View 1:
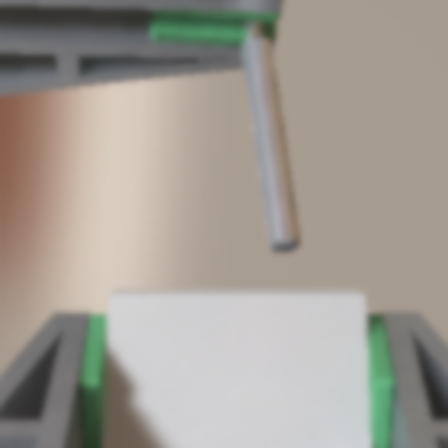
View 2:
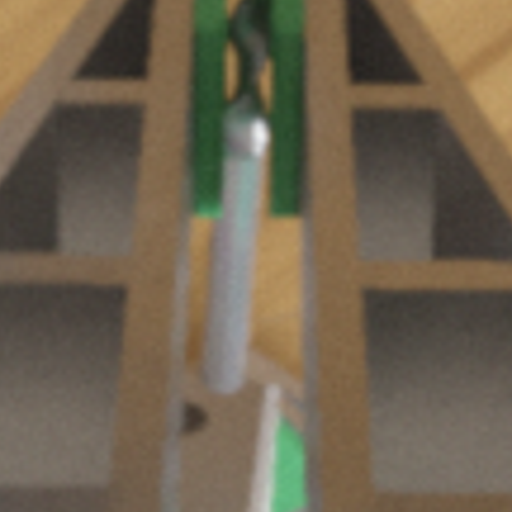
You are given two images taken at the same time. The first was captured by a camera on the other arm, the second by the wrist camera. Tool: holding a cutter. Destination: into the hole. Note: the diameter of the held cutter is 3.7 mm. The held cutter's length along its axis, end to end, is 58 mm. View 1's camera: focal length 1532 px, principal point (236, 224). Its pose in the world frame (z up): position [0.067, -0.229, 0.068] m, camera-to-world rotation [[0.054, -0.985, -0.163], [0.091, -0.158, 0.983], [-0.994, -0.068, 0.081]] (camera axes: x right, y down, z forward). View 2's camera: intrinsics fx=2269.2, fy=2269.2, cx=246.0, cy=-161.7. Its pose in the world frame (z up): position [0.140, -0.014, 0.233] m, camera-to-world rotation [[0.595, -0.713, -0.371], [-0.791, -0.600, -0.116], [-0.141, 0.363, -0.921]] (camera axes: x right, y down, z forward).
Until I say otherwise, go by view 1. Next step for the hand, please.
Swing the cutter's tail end 6.7 deg right, pivoting on its leading end. Shift the cutter 2 mm right and 3 mm to the far side. Then slide it straight in.
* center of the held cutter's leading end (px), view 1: (284, 248)
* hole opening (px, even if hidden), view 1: (302, 311)
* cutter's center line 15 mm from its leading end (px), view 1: (268, 128)
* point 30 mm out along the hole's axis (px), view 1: (298, 76)
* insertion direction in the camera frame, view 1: [0.00, 0.91, -0.41]
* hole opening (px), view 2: (184, 417)
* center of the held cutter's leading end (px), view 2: (221, 379)
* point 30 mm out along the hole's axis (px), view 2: (198, 125)
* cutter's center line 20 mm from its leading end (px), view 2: (236, 202)
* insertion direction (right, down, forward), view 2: [-0.05, 0.89, 0.46]
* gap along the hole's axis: 6 mm
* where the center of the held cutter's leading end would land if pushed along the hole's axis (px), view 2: (218, 437)
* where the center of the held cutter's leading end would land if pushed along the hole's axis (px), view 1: (285, 301)

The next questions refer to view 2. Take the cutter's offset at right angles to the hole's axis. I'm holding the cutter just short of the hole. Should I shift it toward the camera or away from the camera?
I should shift it away from the camera.

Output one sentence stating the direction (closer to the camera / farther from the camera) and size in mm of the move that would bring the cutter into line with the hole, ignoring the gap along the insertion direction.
Move it 2 mm farther from the camera.
